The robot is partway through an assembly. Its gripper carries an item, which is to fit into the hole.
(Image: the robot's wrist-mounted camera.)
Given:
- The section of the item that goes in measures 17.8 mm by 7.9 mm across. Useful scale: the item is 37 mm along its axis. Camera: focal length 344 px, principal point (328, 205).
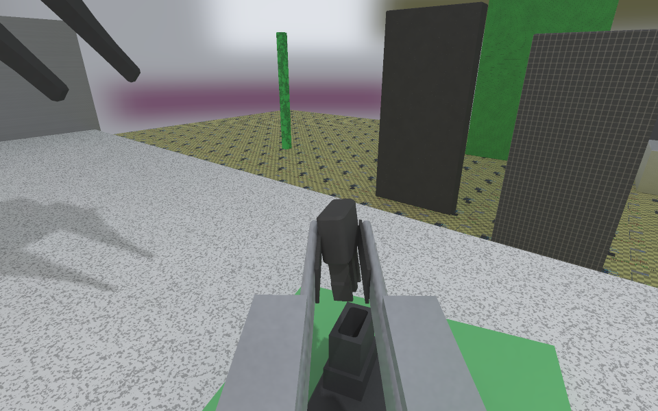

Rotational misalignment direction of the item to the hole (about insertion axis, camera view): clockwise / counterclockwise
counterclockwise
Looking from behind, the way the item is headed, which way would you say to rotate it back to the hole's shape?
Clockwise.
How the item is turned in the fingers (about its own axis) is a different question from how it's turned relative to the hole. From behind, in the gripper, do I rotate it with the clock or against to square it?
against
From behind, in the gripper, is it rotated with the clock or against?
with
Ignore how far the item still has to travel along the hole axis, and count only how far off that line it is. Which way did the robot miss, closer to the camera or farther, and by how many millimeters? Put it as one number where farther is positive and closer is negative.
-6.2 mm
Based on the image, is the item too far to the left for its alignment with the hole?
Yes
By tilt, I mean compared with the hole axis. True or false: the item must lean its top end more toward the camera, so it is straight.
True
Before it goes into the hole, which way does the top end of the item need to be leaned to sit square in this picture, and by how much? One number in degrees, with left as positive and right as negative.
-8°
